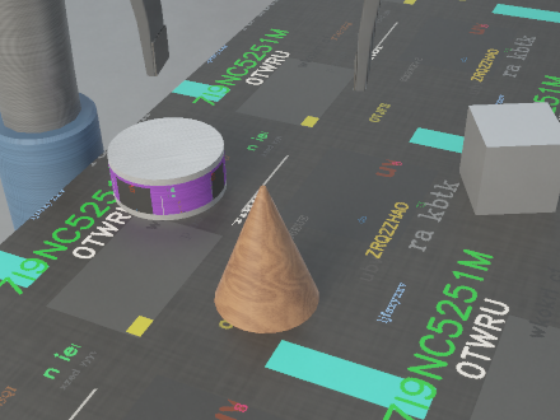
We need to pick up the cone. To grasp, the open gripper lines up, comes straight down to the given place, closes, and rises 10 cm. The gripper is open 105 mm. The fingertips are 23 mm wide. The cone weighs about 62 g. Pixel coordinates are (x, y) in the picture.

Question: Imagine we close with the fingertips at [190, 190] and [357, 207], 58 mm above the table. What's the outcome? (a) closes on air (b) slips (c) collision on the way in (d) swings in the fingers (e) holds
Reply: a
